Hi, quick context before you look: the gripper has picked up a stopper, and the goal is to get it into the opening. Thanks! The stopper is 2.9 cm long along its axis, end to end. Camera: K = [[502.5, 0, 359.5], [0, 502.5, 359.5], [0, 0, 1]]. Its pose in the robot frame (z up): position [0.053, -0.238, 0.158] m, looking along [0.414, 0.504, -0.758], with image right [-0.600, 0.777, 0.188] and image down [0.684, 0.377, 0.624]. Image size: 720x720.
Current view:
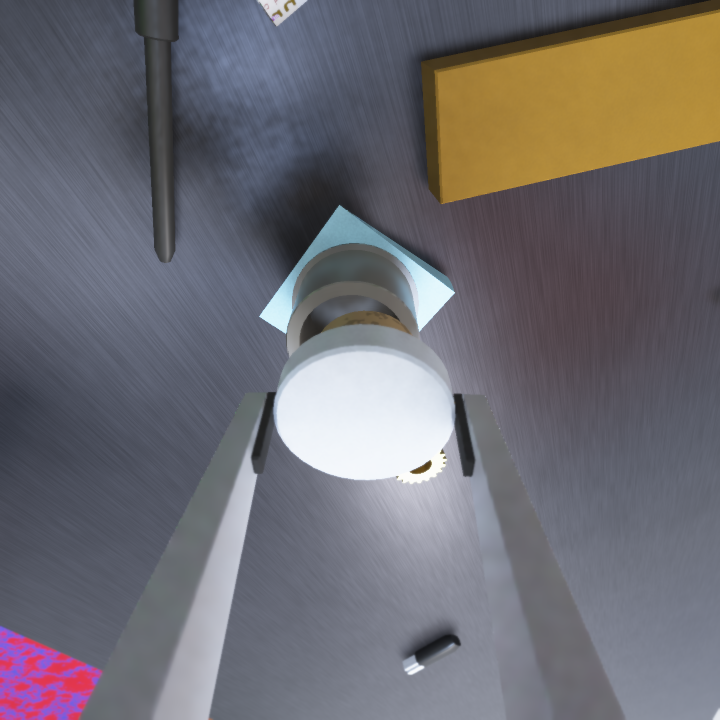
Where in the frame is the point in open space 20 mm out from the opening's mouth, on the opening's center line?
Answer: (350, 378)

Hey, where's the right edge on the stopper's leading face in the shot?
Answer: (416, 356)

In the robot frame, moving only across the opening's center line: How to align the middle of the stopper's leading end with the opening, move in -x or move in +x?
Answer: +x

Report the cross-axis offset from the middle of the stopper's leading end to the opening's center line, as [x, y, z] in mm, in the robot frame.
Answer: [3.6, -2.5, -0.7]

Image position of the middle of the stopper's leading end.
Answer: (366, 354)

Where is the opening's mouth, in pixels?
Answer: (352, 344)

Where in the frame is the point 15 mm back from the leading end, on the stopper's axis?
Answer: (365, 386)

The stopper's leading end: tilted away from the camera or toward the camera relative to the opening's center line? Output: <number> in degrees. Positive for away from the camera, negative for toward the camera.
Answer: -6

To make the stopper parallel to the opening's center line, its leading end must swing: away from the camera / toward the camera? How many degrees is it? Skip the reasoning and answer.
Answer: Away, 6°

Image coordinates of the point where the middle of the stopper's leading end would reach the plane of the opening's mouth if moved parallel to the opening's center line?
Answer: (366, 341)

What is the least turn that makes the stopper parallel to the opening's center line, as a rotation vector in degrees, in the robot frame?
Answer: [3, -5, -1]

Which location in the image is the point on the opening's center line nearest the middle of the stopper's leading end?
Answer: (351, 357)

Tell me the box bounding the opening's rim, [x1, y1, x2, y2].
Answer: [299, 295, 406, 388]

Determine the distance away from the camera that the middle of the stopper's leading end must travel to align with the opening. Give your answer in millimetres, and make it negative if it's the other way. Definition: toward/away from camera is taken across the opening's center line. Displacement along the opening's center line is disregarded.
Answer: 1.4

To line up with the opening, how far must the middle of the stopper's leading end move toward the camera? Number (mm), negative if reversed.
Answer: -1.4
